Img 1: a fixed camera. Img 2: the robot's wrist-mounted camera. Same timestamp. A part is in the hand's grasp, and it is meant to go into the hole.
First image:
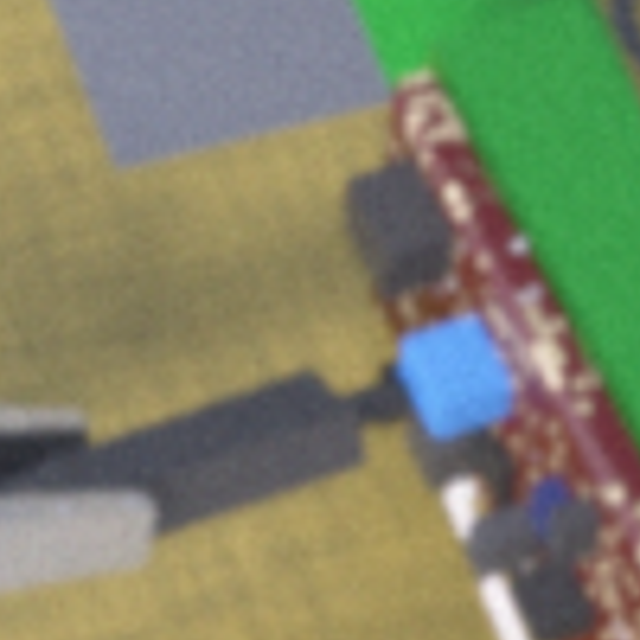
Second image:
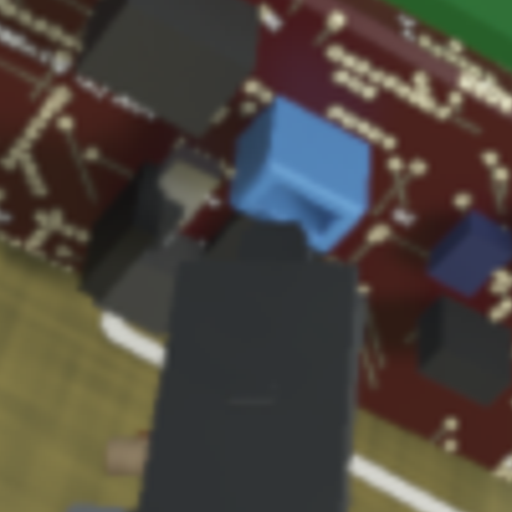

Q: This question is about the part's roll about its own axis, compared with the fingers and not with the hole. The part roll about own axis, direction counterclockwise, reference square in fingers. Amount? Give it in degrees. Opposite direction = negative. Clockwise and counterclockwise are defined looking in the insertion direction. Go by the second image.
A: 8
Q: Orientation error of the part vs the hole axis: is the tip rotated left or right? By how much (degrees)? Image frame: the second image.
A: 0°
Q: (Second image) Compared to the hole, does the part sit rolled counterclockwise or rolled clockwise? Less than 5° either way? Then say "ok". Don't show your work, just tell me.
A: counterclockwise
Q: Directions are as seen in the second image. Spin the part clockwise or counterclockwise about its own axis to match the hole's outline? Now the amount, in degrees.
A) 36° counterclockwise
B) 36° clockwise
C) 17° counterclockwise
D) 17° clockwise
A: B
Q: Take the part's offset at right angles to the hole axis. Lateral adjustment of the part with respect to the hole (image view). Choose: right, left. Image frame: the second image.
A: Right
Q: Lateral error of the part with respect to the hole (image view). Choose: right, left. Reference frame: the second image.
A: Left
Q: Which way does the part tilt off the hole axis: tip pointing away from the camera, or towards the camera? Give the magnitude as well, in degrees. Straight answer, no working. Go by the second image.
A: 0°
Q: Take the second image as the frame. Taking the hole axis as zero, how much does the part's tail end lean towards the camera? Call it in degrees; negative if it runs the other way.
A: 0
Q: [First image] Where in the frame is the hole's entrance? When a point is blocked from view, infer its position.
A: [419, 389]
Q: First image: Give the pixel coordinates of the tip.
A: [403, 393]
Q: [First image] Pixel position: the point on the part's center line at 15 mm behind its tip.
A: [266, 441]
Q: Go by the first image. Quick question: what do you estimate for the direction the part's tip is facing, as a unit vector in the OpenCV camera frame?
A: [0.93, -0.32, 0.18]
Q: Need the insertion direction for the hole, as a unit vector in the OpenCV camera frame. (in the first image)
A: [0.93, -0.32, 0.19]
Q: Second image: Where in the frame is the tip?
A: [278, 226]
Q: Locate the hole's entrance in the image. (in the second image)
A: [297, 210]
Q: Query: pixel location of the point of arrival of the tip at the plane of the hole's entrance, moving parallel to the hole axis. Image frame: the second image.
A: [279, 214]
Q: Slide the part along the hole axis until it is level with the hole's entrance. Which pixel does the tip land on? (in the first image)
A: [414, 389]
